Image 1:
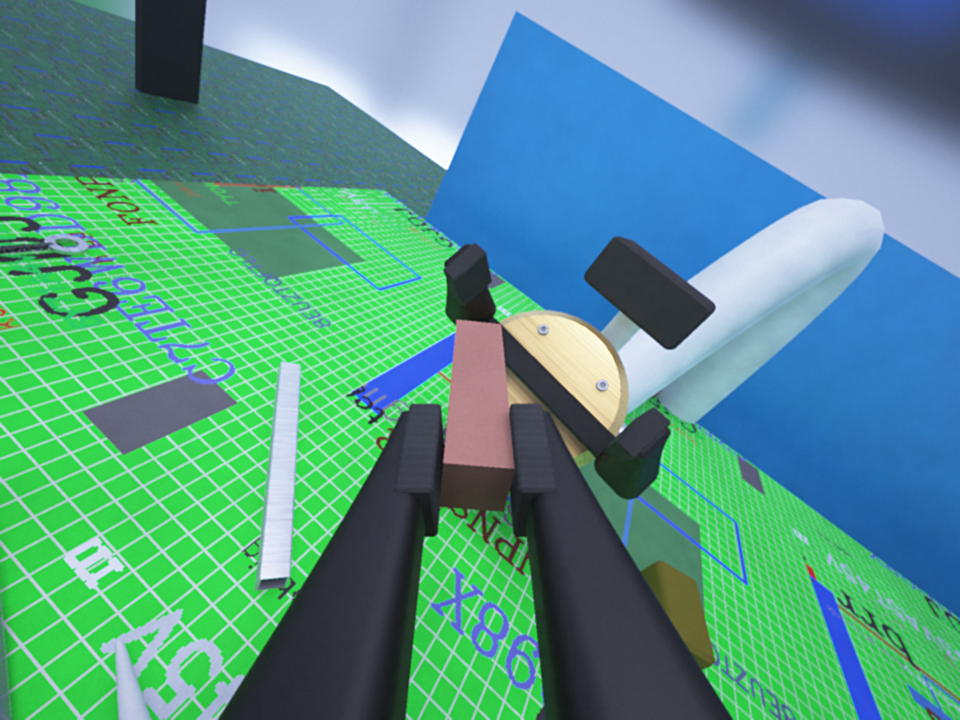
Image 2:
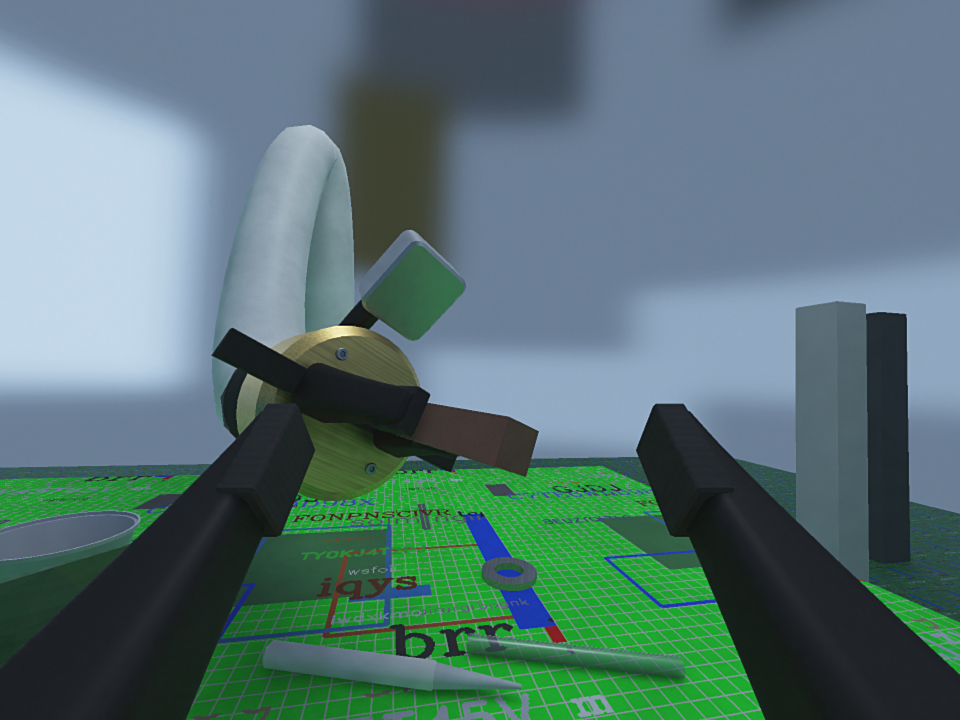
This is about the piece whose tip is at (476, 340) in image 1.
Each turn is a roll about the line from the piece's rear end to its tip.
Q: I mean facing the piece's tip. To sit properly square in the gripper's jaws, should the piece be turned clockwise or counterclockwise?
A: clockwise

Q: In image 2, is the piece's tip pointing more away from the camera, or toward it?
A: toward

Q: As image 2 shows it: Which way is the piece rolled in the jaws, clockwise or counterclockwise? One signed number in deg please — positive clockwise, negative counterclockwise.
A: -7

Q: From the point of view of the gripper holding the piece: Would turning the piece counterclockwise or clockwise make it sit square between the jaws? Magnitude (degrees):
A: counterclockwise, 7°
